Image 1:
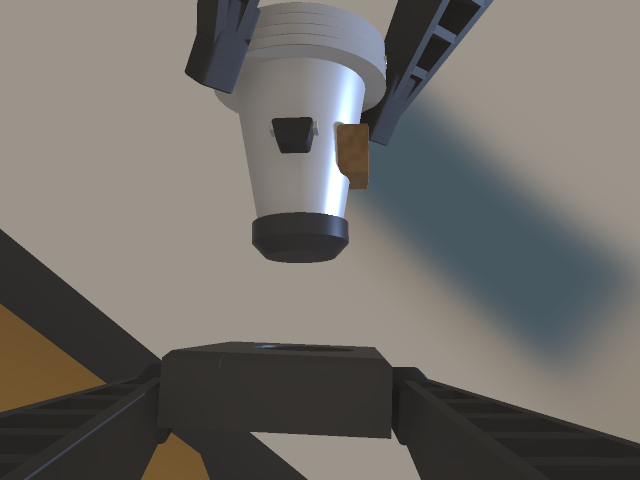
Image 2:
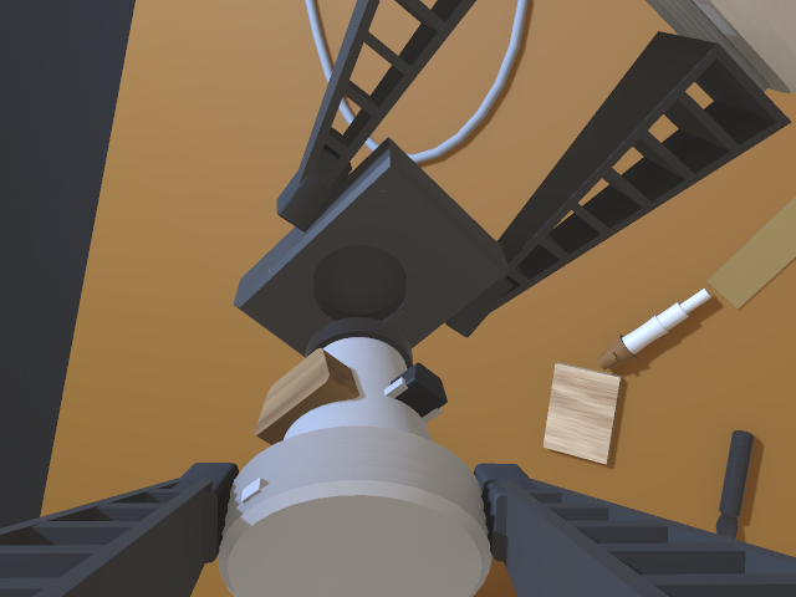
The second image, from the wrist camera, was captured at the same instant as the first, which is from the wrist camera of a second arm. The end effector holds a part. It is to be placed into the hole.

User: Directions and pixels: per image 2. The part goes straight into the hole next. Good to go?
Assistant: No. Tilt the part's rear end 4.5 degrees to the near side, pivoting on its leading end. Shift the part 3.3 mm to the near side. Then slide it straight in.
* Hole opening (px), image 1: (303, 348)
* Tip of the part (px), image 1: (300, 257)
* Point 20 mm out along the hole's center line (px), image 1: (306, 274)
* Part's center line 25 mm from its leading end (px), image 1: (300, 172)
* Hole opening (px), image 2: (360, 287)
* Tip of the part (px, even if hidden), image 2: (359, 348)
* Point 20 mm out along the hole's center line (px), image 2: (360, 327)
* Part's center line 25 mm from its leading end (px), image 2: (358, 419)
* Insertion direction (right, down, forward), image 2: [-0.04, -0.54, 0.84]
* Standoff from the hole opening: 25.0 mm
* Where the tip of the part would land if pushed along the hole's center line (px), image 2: (359, 296)
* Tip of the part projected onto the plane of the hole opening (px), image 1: (296, 347)
